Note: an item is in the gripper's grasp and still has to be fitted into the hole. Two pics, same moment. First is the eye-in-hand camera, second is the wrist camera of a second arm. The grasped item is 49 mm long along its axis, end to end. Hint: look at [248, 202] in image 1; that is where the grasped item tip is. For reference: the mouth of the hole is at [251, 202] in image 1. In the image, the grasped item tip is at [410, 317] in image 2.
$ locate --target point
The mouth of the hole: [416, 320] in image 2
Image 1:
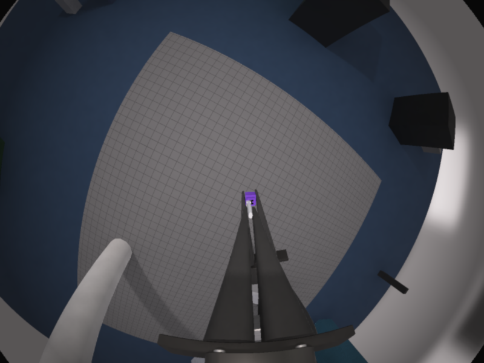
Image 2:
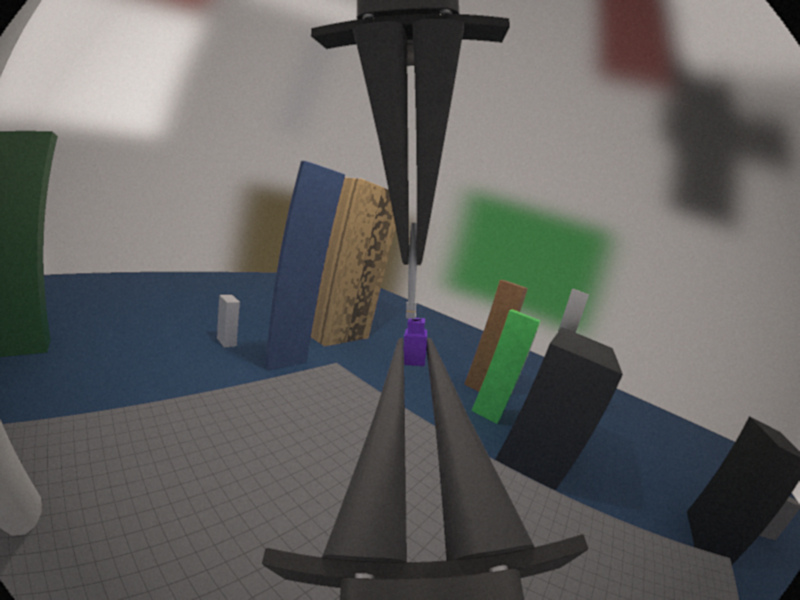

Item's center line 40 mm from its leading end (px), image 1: [250, 212]
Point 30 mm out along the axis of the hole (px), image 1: [252, 211]
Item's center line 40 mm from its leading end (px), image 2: [413, 241]
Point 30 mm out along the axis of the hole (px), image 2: [418, 262]
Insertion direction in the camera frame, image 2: [-0.02, 0.97, 0.22]
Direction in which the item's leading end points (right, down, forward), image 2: [-0.03, 0.99, 0.14]
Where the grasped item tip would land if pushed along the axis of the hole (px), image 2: [410, 320]
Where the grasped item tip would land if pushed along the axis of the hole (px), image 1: [248, 202]
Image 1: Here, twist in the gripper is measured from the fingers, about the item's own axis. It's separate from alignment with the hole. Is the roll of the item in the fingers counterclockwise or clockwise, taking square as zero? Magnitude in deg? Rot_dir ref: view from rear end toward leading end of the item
Hard to tell from this view: probably between 39.0 degrees clockwise and 19.0 degrees counterclockwise. I'd look again from closer, or from another side.
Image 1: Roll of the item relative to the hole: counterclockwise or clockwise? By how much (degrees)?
Unclear from this view: somewhere between 28.0 degrees clockwise and 29.0 degrees counterclockwise. A closer look or another angle would help.
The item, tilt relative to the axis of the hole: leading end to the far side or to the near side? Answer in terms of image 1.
Far side
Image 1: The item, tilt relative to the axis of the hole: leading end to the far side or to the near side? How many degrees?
Far side, 5.2 degrees
